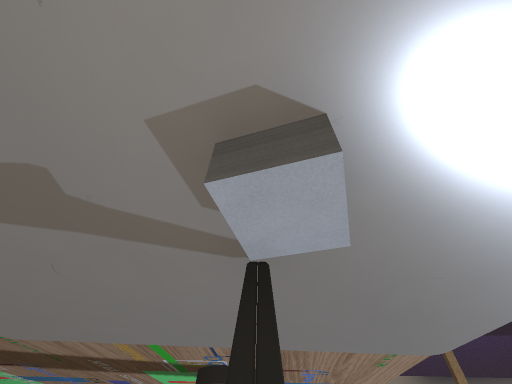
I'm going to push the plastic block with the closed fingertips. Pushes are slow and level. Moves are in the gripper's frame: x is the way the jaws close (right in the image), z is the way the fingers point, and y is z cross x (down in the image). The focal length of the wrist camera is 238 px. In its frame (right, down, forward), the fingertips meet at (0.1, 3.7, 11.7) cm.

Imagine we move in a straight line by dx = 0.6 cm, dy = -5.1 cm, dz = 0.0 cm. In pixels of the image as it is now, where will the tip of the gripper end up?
(277, 191)

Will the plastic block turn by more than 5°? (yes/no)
yes
